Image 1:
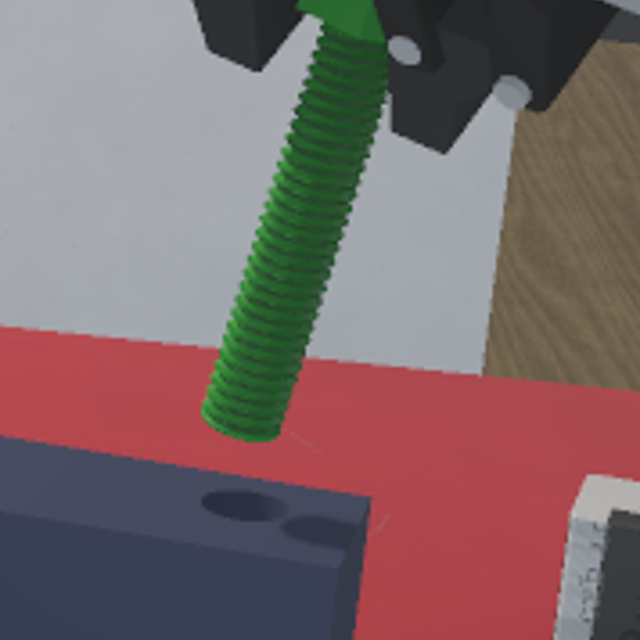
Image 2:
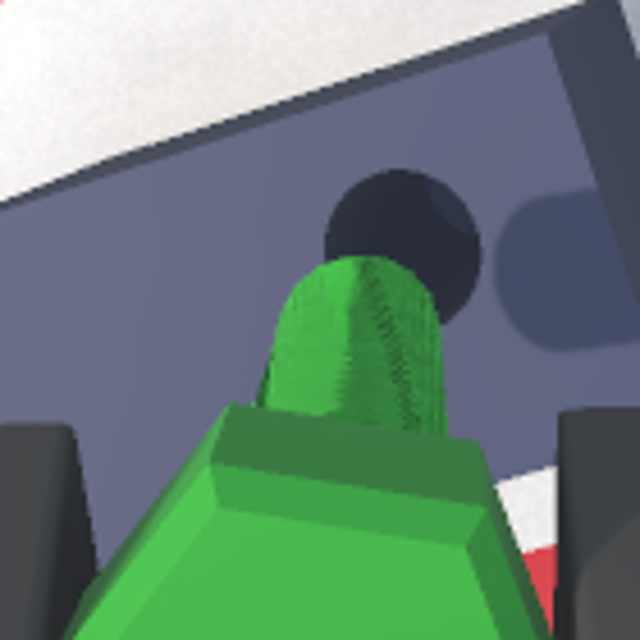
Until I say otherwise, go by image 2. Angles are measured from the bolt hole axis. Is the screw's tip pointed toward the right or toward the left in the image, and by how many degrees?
Toward the left, 11°
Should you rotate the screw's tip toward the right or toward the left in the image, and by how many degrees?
Toward the right, 11°
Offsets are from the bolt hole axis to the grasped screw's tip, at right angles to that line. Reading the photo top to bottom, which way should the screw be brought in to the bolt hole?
Toward the top
